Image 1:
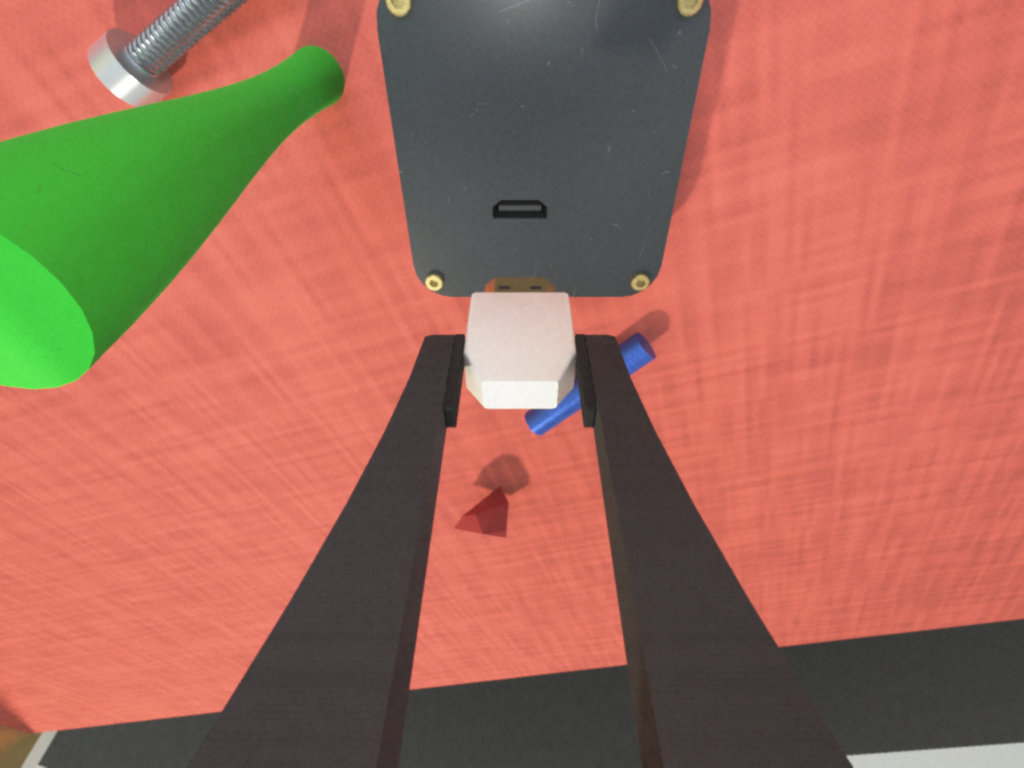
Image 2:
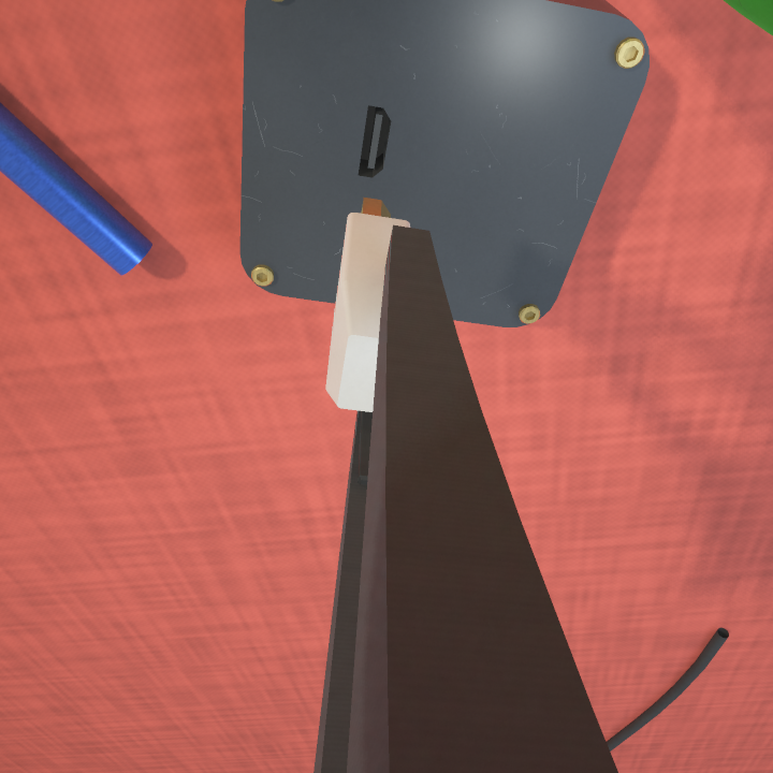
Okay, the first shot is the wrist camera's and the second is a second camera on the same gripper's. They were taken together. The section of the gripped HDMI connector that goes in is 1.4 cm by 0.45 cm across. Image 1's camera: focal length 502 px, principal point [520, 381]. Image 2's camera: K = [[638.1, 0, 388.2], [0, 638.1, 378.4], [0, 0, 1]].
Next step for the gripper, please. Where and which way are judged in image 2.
It's lined up and straight, so push it straight in.
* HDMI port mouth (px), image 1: [519, 209]
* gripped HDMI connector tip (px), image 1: [520, 286]
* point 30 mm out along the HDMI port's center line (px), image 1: [519, 263]
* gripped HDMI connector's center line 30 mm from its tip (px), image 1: [520, 383]
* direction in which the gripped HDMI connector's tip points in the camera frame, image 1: [0.00, -0.66, 0.76]
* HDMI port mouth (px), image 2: [375, 143]
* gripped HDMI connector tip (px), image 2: [371, 240]
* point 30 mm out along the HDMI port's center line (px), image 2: [372, 210]
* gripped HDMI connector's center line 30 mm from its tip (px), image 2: [366, 361]
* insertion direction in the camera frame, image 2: [0.00, -0.66, 0.76]
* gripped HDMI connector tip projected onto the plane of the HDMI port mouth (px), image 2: [375, 143]
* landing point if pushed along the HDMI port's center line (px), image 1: [520, 208]
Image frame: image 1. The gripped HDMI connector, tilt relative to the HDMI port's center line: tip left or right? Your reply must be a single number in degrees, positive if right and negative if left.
0
